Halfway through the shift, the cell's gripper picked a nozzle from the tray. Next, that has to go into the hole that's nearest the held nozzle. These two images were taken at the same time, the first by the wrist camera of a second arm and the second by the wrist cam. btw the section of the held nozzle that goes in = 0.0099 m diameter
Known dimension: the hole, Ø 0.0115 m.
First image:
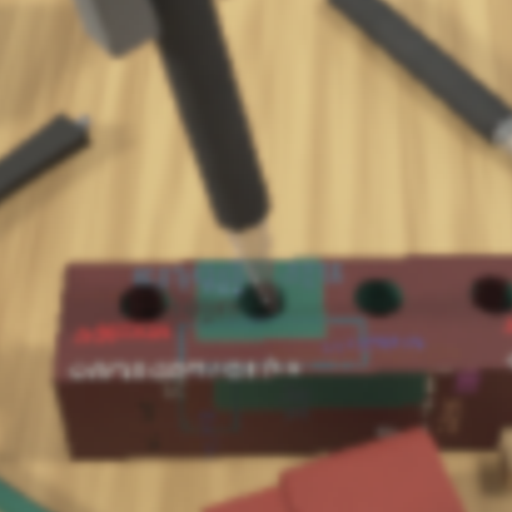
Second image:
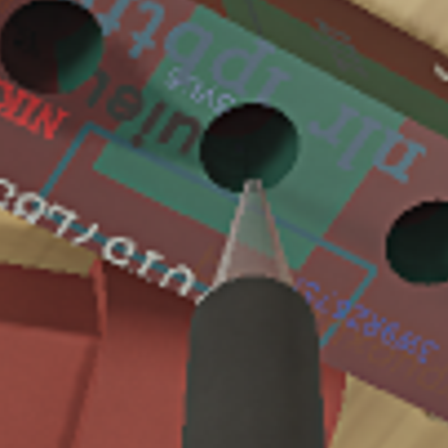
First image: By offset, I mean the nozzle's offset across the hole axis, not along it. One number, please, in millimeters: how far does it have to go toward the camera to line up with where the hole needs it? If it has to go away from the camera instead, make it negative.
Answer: -3 mm

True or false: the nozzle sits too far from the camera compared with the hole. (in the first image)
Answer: False

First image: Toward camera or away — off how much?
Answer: 3 mm toward the camera.

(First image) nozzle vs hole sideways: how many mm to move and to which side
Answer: 2 mm, left

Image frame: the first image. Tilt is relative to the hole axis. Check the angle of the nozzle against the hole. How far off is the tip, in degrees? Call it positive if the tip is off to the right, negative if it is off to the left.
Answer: +10°

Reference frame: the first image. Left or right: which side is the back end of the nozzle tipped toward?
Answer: Left

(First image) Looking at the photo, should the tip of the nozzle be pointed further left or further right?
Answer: It should be pointed further left.
